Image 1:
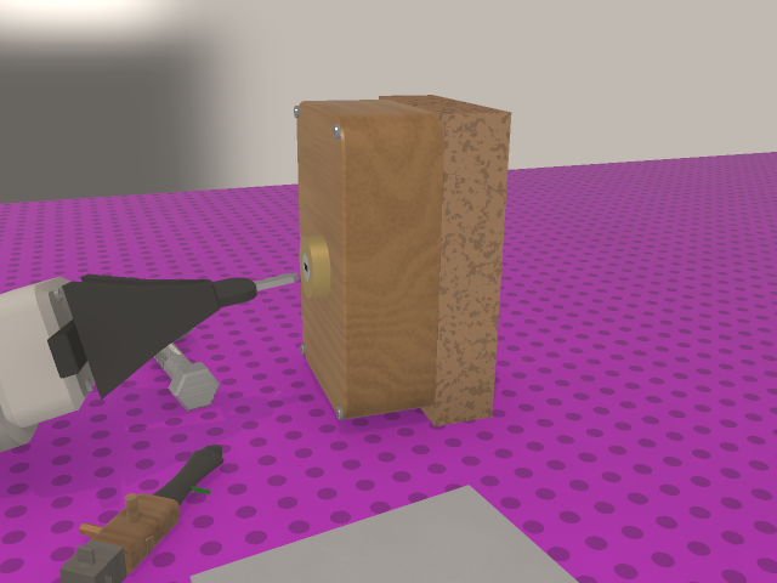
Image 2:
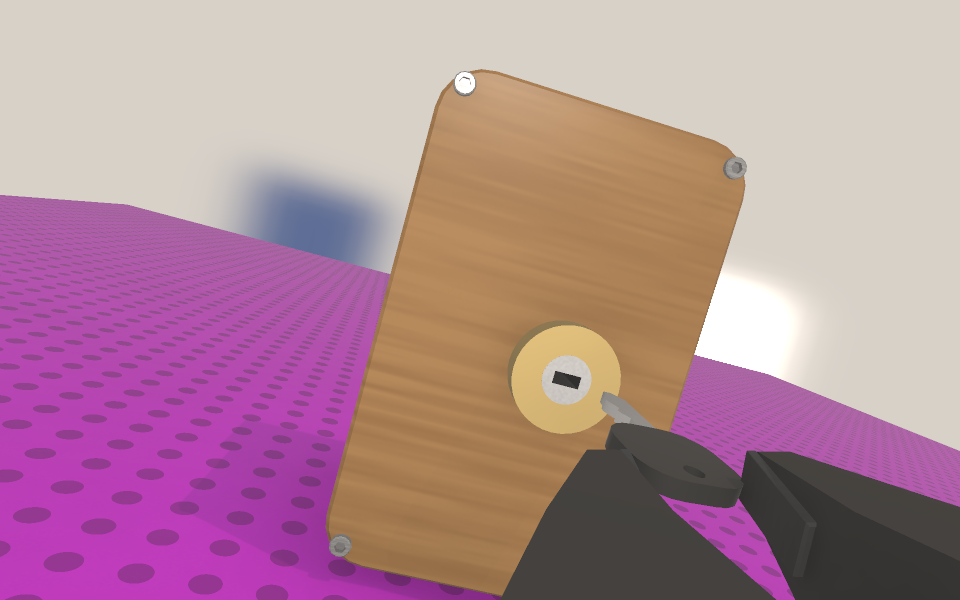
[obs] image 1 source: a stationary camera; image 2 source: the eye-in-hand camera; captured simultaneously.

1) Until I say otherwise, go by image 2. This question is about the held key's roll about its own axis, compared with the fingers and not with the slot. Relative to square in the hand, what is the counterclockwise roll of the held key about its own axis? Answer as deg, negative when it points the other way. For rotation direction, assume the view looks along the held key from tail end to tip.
-15
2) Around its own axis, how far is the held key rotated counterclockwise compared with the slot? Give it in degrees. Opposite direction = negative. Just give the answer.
0
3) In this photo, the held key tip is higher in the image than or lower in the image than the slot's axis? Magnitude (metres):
0.003 m lower
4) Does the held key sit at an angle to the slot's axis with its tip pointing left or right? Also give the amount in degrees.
6° left
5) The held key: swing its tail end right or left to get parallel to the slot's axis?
Left
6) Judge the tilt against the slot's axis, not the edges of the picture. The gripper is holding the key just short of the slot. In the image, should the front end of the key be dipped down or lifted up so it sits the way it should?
down
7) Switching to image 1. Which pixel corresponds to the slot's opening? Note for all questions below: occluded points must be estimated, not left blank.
(306, 267)
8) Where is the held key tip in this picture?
(297, 275)
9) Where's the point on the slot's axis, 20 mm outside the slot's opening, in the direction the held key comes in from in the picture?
(259, 271)
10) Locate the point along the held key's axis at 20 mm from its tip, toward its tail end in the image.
(252, 286)
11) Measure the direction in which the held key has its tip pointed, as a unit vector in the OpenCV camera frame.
[0.89, -0.22, 0.40]
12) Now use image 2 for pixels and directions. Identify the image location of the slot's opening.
(566, 380)
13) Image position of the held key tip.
(605, 397)
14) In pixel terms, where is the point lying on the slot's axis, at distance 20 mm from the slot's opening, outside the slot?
(588, 404)
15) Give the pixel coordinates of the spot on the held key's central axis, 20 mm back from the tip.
(645, 436)
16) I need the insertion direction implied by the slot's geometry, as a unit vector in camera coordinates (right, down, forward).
[-0.08, -0.11, 0.99]
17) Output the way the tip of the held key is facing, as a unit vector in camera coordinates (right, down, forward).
[-0.19, -0.23, 0.95]
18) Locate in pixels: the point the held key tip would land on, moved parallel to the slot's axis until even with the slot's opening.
(598, 390)
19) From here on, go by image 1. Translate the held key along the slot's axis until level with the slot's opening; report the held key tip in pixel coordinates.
(310, 274)
